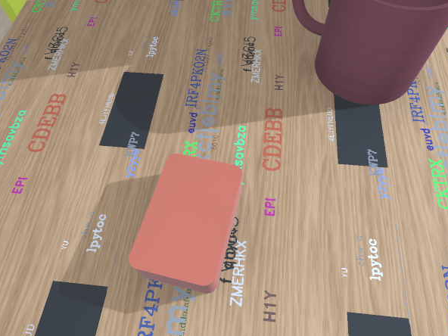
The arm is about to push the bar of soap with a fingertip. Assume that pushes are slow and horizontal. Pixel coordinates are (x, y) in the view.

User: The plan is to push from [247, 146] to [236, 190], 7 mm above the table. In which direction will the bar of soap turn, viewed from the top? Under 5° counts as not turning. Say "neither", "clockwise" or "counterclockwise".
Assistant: clockwise
